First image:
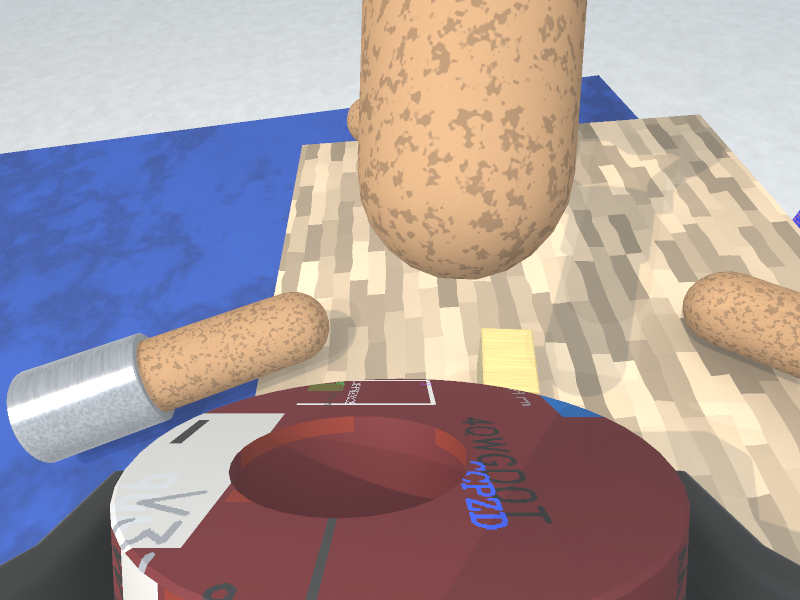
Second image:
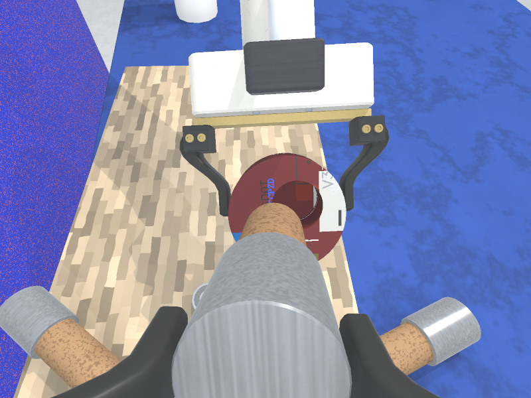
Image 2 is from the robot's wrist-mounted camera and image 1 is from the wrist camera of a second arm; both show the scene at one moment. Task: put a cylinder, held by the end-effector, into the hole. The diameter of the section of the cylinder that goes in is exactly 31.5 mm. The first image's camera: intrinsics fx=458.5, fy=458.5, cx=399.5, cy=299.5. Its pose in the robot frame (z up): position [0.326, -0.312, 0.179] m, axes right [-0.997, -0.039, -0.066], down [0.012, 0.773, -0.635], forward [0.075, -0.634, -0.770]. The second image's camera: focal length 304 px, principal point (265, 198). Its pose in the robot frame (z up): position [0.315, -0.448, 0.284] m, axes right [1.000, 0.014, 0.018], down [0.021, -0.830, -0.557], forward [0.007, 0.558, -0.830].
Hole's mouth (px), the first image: (352, 454)
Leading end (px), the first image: (457, 278)
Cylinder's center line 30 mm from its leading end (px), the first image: (467, 73)
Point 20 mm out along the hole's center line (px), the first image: (351, 321)
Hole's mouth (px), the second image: (297, 206)
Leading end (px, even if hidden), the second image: (274, 223)
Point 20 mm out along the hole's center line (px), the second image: (300, 213)
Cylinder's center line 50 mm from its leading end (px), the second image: (271, 256)
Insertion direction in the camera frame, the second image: [0.02, -0.21, 0.98]
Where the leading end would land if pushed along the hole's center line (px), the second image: (273, 212)
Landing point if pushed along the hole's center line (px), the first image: (456, 444)
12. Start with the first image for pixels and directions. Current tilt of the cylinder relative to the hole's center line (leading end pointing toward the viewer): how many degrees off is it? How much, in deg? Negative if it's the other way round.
-1
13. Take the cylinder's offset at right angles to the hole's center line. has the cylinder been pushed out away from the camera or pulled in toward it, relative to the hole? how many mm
pushed out away from the camera, 3.8 mm
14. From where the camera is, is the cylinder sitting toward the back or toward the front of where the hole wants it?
back
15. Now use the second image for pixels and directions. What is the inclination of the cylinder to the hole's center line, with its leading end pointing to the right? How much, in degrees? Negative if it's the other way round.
+2
